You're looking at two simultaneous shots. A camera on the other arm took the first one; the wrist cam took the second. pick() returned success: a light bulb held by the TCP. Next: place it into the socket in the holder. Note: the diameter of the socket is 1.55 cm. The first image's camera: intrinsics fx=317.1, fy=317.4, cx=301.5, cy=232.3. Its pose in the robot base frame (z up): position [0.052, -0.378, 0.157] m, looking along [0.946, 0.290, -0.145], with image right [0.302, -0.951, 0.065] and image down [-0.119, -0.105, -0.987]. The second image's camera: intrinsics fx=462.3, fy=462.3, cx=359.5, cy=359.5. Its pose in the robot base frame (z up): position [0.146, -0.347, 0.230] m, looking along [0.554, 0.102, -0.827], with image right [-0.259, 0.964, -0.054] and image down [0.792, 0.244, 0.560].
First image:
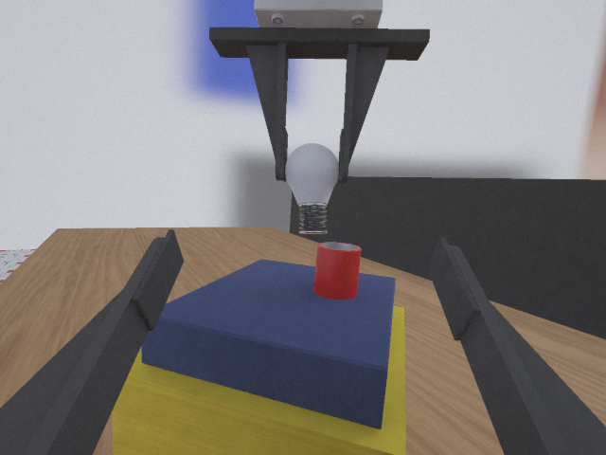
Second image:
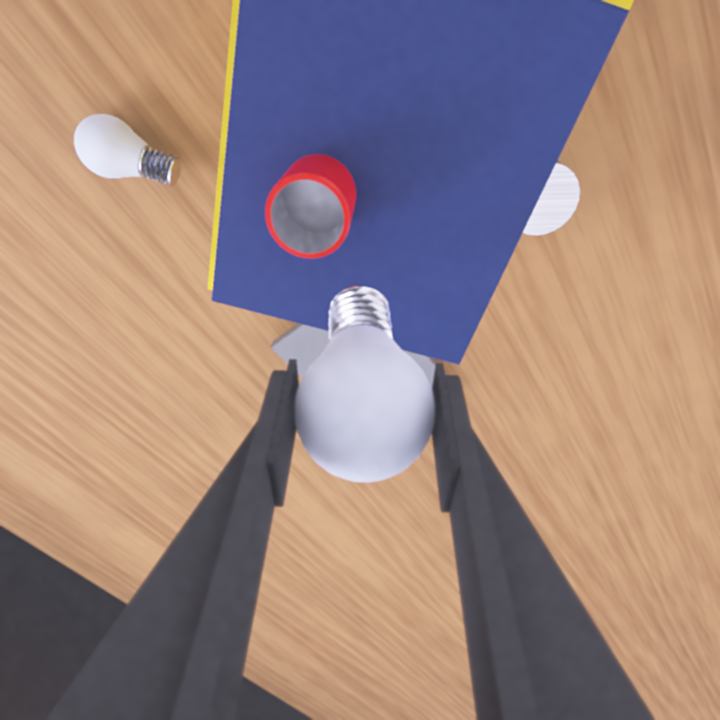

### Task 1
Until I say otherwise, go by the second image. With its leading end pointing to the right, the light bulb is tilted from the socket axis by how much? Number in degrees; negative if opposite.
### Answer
-8
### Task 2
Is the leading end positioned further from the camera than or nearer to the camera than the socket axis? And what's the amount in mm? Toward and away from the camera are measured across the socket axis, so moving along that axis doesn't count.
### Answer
17 mm further
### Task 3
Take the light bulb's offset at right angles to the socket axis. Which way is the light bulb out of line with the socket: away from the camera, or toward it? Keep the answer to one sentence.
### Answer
It is out of line away from the camera.
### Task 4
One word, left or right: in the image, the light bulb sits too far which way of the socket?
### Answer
right
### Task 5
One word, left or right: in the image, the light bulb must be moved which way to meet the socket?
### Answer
left
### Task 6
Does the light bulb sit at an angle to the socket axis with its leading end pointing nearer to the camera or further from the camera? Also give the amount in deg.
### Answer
9° nearer
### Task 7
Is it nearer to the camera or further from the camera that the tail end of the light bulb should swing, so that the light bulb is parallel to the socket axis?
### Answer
nearer
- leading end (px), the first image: (313, 233)
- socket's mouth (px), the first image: (339, 246)
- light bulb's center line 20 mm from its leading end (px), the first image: (312, 191)
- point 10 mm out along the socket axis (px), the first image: (341, 222)
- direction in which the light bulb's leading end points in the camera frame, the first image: [0.02, 1.00, -0.05]
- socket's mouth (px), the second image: (307, 218)
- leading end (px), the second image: (359, 308)
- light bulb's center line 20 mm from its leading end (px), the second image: (362, 370)
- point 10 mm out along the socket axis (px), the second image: (299, 234)
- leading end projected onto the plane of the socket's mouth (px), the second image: (359, 305)
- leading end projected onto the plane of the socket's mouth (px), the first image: (313, 236)
